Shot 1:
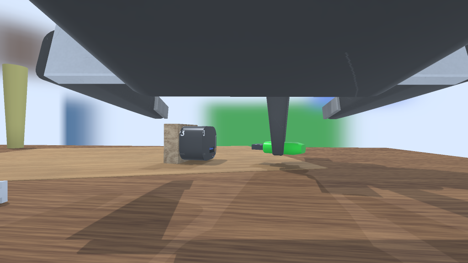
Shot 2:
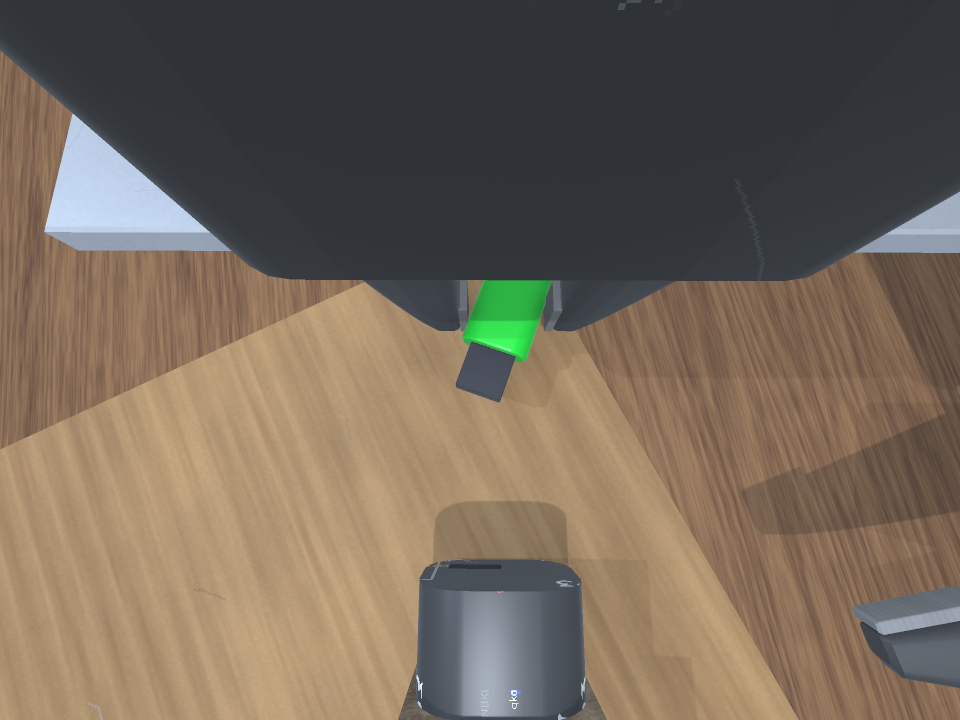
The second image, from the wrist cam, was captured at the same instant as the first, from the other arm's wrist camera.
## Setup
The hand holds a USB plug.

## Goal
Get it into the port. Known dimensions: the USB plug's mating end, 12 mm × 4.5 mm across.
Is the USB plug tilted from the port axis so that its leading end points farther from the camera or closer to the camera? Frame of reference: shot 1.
farther
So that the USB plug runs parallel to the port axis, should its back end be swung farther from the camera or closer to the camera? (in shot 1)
farther
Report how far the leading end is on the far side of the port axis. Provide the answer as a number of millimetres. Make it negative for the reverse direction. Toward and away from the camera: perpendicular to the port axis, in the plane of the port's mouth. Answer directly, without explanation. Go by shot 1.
-0.8
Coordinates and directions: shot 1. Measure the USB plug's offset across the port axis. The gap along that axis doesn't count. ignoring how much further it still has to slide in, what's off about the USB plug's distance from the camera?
it's too close
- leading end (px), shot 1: [254, 146]
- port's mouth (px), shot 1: [212, 149]
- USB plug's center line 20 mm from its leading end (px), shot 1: [275, 147]
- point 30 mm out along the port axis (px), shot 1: [242, 150]
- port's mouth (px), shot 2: [475, 566]
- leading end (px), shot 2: [477, 394]
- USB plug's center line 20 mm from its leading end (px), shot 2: [503, 322]
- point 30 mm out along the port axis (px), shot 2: [475, 440]
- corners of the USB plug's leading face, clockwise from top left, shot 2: [454, 384], [500, 400], [499, 403], [455, 387]
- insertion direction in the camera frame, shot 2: [0.00, 0.97, -0.23]
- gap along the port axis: 41.3 mm
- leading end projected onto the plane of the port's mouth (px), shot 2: [476, 570]
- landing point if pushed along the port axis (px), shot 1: [211, 145]
